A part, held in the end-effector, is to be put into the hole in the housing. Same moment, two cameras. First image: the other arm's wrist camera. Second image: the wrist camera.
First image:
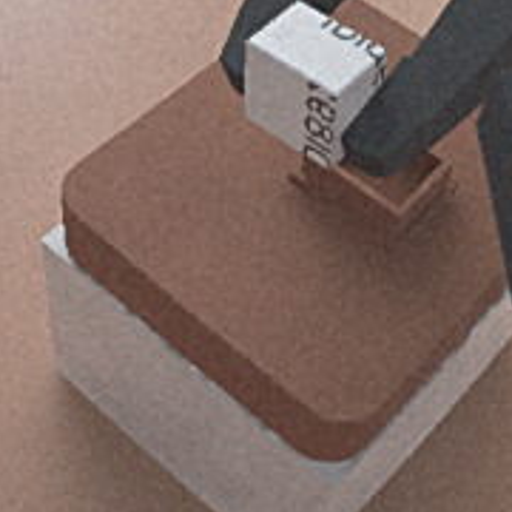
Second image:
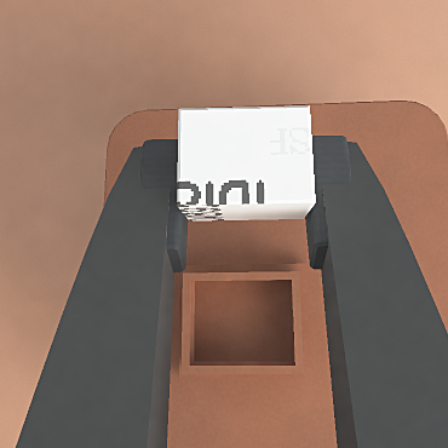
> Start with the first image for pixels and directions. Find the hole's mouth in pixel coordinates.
(380, 155)
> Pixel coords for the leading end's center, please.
(310, 121)
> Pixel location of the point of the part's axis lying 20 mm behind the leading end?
(316, 48)
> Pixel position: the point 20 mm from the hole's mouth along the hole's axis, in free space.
(395, 97)
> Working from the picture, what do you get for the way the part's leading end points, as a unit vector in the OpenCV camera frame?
[0.07, 0.74, 0.67]
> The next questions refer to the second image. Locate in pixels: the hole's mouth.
(241, 322)
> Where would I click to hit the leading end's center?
(245, 179)
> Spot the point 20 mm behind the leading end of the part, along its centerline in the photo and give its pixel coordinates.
(245, 154)
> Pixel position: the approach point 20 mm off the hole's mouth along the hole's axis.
(233, 329)
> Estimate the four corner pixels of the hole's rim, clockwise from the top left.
(190, 281), (291, 279), (295, 365), (189, 365)
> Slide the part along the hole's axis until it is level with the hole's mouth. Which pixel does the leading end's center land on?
(254, 201)
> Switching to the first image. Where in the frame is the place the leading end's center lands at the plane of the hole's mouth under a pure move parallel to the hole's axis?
(292, 216)
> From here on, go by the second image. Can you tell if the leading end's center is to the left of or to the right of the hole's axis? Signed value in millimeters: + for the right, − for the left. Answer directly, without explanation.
3.3
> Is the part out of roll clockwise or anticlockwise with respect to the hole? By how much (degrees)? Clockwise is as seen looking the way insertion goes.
0°
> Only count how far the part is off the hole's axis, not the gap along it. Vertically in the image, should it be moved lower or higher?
Lower
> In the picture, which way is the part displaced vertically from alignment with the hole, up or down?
Up
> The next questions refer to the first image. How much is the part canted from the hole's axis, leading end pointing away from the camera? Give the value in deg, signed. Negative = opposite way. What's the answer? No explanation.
-1
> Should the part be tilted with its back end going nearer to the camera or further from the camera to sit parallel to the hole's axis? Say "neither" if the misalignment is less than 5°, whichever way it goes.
neither
